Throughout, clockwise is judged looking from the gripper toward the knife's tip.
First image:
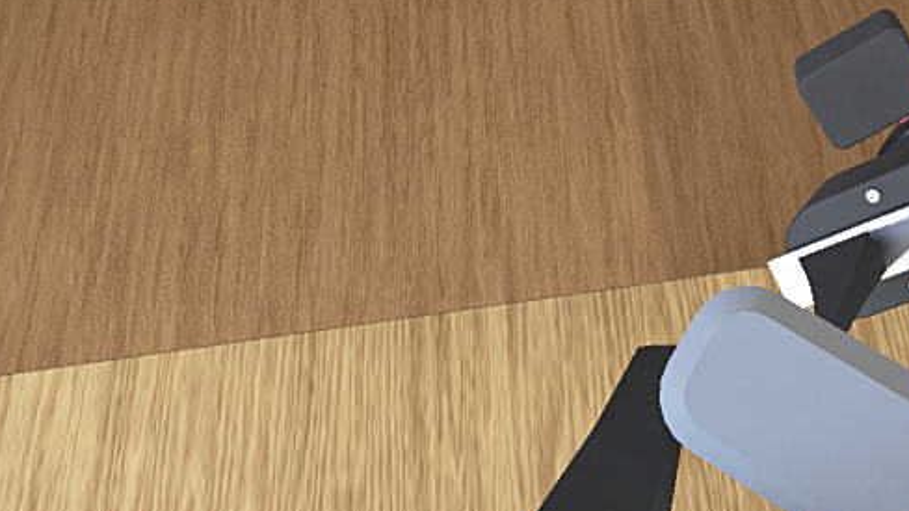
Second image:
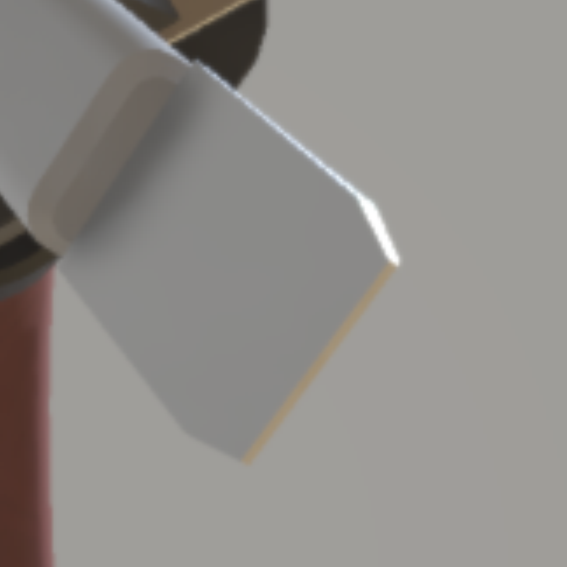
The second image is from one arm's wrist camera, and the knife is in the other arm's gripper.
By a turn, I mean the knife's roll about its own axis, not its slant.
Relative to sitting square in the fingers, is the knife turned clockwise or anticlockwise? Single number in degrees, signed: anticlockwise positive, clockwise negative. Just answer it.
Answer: -31
